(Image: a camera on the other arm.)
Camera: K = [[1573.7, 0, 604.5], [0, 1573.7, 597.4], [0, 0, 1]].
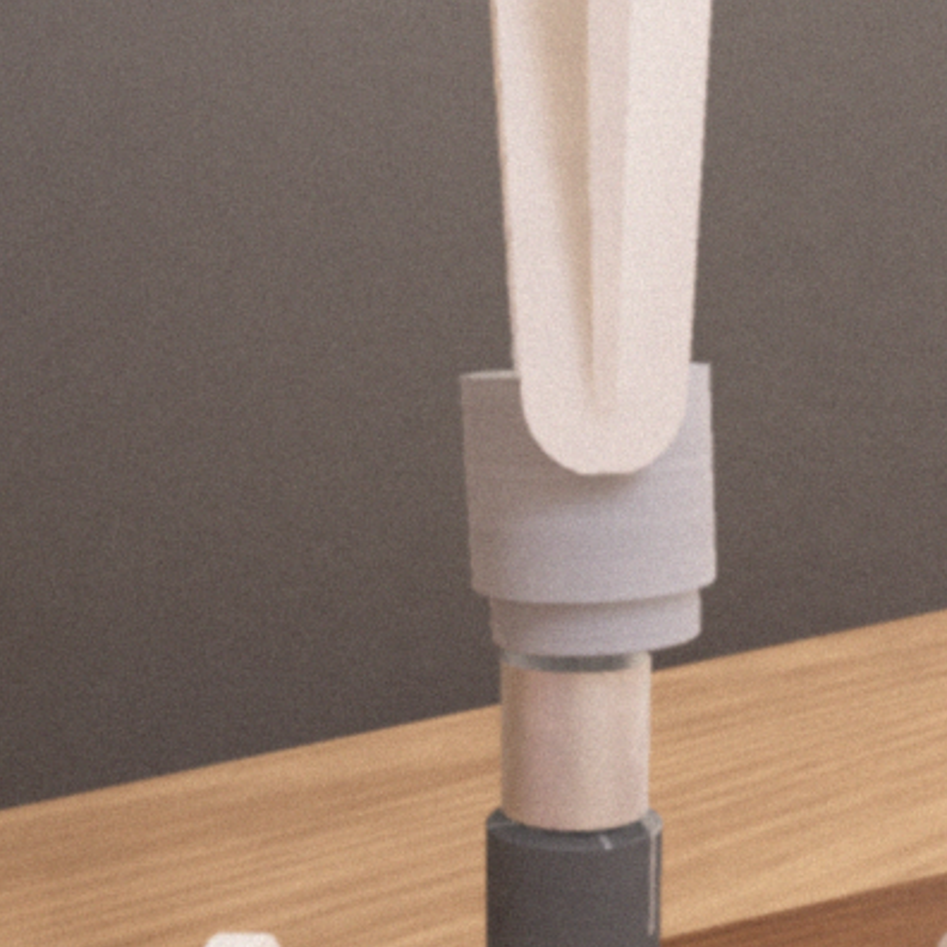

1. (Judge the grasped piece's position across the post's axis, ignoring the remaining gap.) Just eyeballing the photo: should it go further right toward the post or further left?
It should go further left.
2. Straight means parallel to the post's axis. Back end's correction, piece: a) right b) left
a
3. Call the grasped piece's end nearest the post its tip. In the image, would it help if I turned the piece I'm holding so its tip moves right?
No
